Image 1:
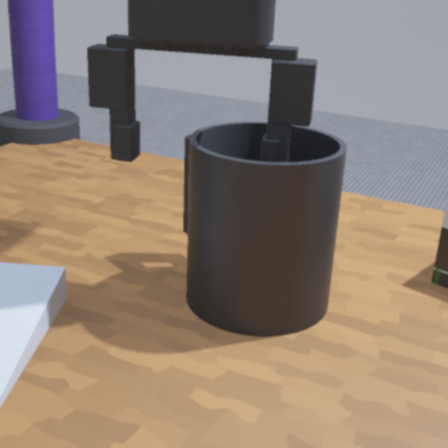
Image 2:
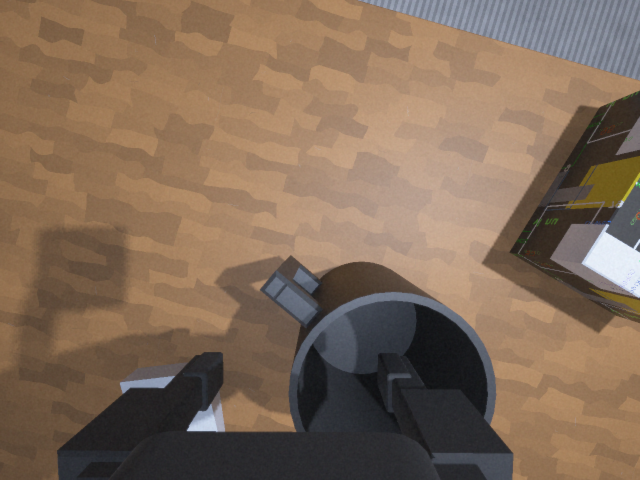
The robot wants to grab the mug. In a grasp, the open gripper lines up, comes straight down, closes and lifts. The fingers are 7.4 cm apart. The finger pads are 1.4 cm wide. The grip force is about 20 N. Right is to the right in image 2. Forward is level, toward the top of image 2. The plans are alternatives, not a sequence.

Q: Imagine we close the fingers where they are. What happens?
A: It's held firmly, and lifts cleanly.

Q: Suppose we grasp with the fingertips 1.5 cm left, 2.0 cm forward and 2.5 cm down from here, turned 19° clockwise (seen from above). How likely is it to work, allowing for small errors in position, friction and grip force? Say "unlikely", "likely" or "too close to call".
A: likely

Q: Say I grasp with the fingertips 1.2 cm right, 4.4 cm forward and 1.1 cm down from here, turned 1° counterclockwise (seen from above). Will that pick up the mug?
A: No

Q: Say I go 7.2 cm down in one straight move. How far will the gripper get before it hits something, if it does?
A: About 4.5 cm

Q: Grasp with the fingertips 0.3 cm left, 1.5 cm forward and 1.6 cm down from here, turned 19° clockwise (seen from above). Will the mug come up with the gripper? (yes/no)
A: yes

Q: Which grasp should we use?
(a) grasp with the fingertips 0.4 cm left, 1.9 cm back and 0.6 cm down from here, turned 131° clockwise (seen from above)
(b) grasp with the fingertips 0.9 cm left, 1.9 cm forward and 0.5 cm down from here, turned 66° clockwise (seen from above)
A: (a)

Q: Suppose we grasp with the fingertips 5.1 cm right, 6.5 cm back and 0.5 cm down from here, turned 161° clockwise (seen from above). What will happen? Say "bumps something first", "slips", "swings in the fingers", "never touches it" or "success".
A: never touches it
